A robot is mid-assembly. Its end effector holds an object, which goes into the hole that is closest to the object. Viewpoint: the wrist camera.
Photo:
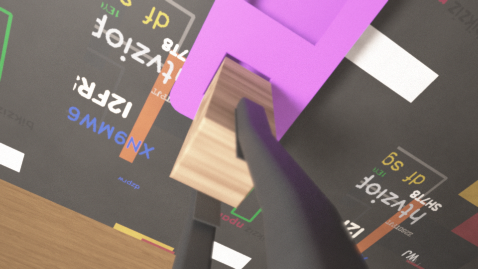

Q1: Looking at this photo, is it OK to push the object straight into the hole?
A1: Yes. It's lined up and straight, so slide it straight in.
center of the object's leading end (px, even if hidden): (235, 90)
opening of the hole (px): (236, 87)
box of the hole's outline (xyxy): [203, 53, 270, 117]
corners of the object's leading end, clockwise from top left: (226, 58), (268, 83), (244, 119), (204, 97)
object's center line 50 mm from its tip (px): (230, 121)
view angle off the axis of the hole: 21 degrees
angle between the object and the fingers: 6 degrees
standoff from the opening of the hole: 7.0 mm
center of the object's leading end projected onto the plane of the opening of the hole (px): (236, 87)
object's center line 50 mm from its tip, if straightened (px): (230, 122)
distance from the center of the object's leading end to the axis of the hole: 0.1 mm
